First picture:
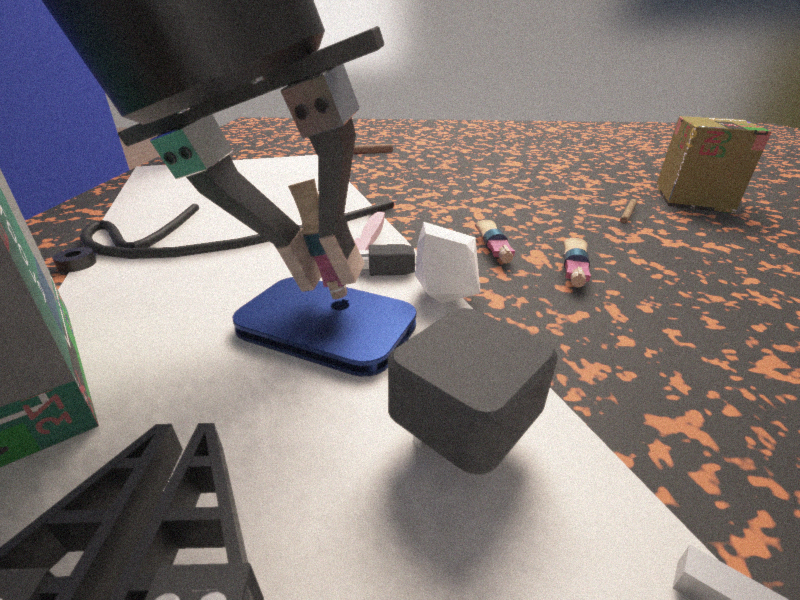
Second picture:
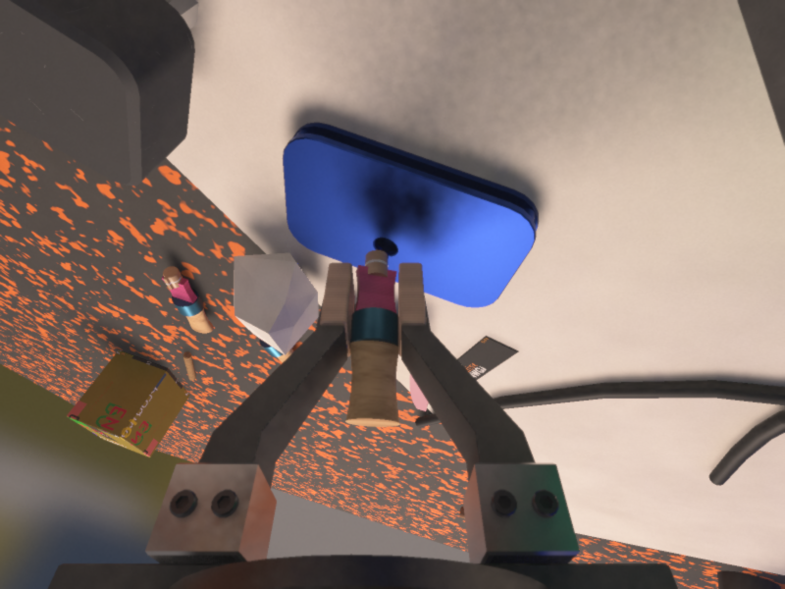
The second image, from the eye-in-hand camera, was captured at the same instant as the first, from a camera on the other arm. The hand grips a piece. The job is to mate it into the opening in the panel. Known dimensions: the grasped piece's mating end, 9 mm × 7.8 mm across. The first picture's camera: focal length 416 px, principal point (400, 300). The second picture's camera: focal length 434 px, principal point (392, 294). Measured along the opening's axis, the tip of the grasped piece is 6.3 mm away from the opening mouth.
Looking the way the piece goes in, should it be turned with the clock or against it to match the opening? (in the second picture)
Against it

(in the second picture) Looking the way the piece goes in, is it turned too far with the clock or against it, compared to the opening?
With it

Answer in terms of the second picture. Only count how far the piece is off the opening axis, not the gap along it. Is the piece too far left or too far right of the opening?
left

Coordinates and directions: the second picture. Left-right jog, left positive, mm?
-1.5 mm

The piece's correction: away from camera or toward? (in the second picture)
Away from the camera.

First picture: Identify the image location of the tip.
(339, 296)

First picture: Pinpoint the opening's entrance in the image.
(339, 305)

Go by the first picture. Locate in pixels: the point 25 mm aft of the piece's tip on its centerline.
(323, 248)

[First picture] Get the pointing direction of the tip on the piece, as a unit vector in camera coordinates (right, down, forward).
[0.26, 0.90, 0.34]

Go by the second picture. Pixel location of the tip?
(376, 256)

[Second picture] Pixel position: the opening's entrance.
(385, 247)

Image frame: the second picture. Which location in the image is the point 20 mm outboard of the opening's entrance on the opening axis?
(365, 290)

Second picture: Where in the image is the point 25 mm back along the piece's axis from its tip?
(375, 321)

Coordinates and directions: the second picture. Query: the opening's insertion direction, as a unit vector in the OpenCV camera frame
[0.31, -0.77, 0.56]

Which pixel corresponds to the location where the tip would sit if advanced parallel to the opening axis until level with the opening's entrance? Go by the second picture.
(382, 243)

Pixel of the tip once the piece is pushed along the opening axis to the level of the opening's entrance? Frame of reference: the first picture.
(340, 307)
